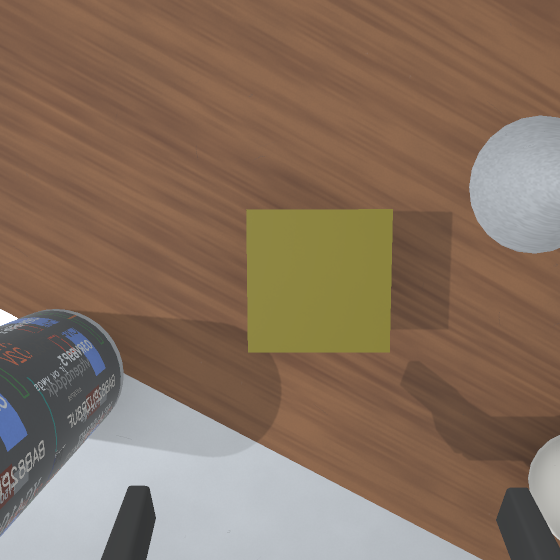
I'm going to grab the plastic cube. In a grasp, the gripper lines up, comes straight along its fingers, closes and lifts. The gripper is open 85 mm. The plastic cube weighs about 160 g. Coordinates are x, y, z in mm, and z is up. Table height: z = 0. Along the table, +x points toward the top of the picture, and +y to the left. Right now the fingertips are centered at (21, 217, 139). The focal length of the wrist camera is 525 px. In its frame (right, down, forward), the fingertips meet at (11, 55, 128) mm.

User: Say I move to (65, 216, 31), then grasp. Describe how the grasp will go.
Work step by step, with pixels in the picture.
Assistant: Open fingertips: (213, 273) and (407, 273)
Their height above the table: 31 mm
Way in: clear.
The fingers overlap it by 31 mm from their tips.
Width at the pads: 55 mm
Once gripped, the pads press on it head-on.
Weight: about 160 g
Center of mass: (315, 274)
The pads can hold that.
Answer: It's held firmly, and lifts cleanly.

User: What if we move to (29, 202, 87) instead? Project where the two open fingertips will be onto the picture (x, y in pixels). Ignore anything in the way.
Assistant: (234, 399) and (484, 400)

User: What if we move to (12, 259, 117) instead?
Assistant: (27, 489) and (321, 490)
